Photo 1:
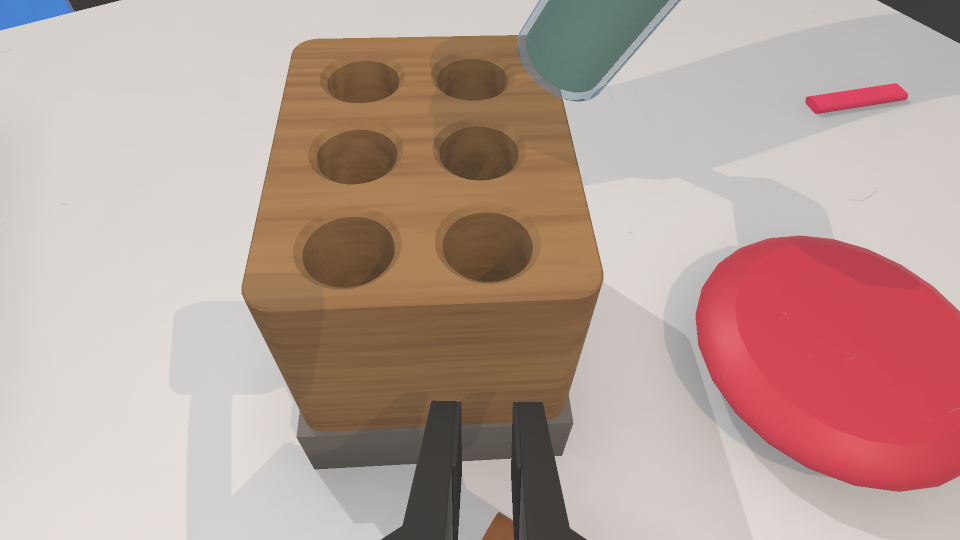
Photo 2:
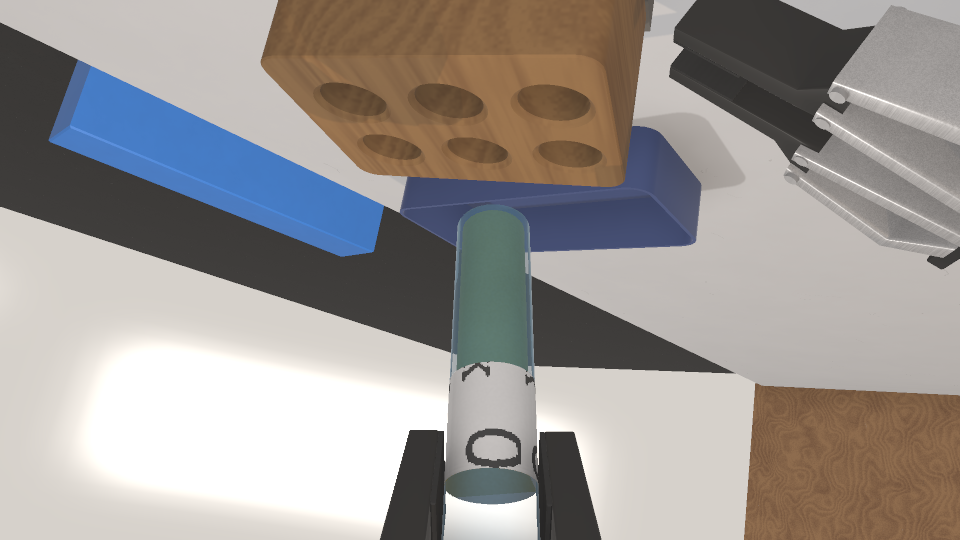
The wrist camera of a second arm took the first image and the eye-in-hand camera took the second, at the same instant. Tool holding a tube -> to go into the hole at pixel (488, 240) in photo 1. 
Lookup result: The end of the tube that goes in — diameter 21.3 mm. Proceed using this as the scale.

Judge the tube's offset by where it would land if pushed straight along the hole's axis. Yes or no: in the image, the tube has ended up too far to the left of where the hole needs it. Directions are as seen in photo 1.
No
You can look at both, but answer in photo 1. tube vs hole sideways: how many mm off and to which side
12.9 mm, right
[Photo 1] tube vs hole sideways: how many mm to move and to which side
12.9 mm, left
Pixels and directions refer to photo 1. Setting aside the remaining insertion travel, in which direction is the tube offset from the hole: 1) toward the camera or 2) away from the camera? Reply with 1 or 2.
2
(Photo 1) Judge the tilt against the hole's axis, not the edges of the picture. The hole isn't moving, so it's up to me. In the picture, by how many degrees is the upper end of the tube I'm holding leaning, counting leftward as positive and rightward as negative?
-22°
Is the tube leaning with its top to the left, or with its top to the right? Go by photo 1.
Top to the right
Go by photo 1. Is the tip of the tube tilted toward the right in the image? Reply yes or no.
no
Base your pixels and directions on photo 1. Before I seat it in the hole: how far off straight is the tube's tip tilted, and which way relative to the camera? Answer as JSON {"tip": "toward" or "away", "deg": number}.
{"tip": "away", "deg": 11}
